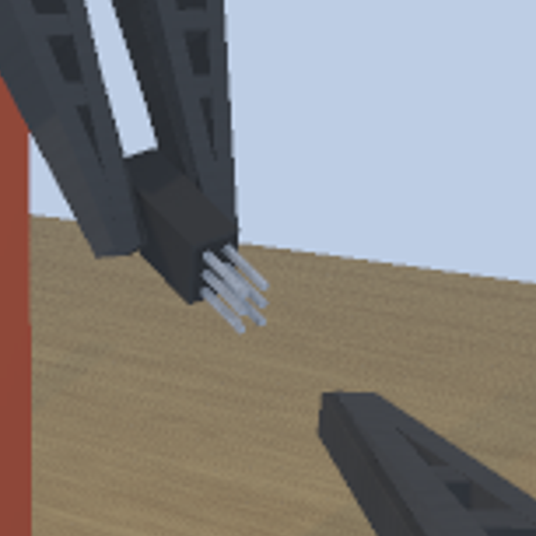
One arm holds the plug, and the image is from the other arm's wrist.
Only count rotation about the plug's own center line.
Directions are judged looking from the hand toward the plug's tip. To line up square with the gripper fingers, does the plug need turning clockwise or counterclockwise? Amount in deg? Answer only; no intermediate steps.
counterclockwise, 16°
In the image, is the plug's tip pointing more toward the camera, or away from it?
toward
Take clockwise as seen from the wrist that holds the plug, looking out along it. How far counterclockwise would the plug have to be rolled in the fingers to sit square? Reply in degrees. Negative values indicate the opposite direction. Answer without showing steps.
16
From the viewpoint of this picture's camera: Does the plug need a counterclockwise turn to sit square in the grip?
no
